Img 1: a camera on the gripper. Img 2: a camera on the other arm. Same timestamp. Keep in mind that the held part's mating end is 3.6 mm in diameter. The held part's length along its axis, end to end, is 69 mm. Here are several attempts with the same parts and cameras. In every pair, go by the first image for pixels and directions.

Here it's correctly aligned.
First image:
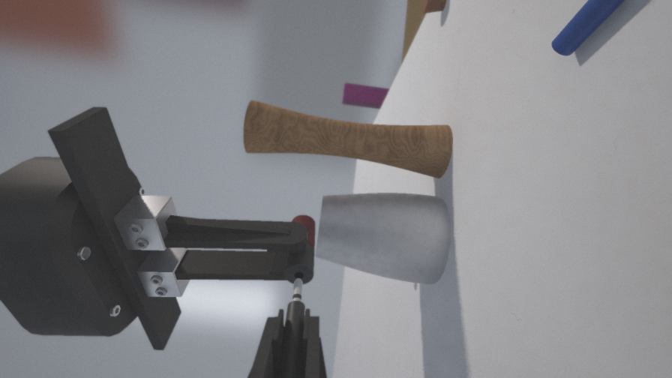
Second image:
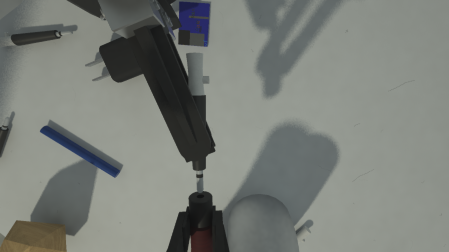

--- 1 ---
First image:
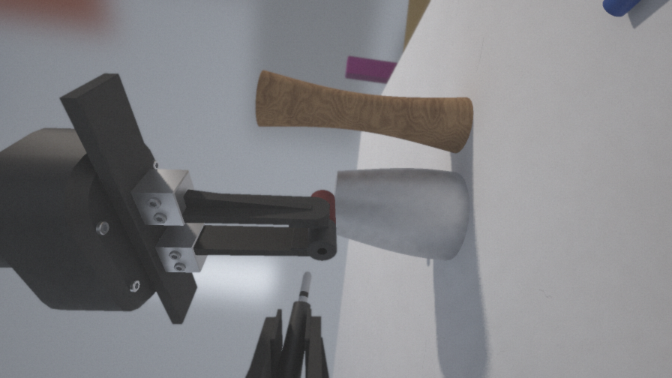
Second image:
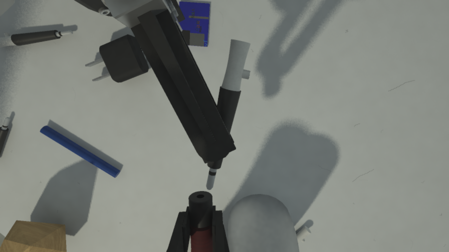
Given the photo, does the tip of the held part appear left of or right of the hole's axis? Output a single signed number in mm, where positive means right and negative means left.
-5.5
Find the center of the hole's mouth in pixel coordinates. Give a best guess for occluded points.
[322, 251]

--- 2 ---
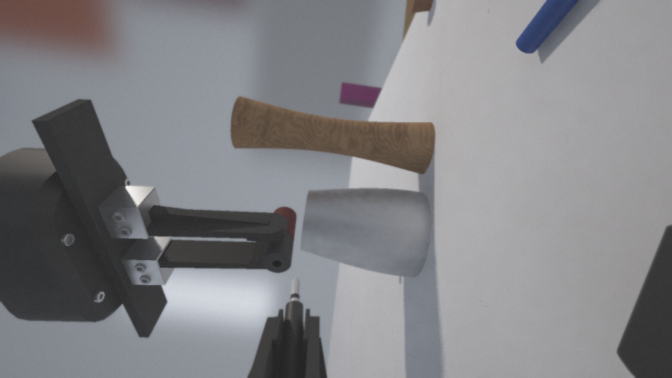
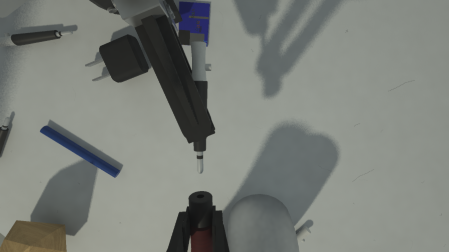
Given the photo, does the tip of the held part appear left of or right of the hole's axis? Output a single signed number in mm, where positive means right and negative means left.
8.9
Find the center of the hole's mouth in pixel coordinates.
[277, 263]

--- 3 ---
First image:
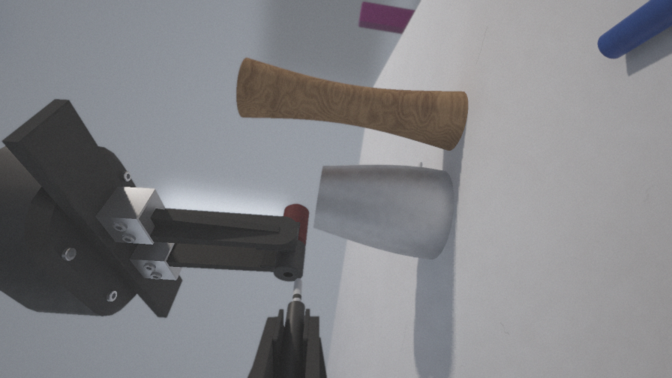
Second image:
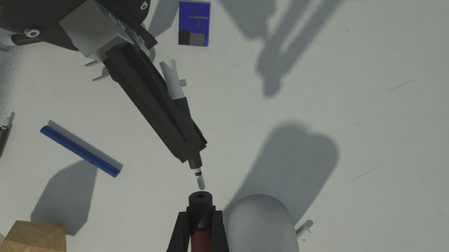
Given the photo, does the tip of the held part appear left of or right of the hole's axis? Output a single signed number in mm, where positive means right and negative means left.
4.7
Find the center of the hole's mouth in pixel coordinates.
[288, 274]

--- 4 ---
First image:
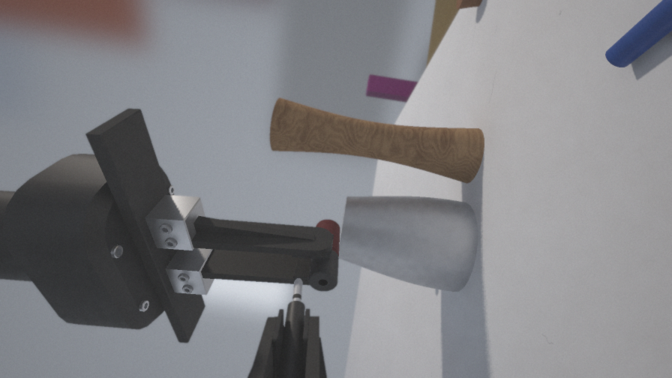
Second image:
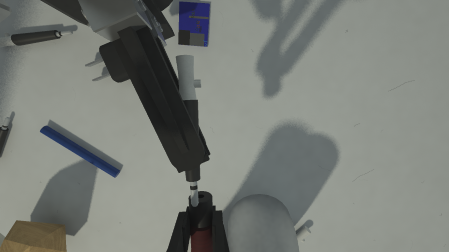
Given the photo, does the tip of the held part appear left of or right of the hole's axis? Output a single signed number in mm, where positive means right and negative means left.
-10.3
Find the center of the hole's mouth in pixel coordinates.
[322, 282]
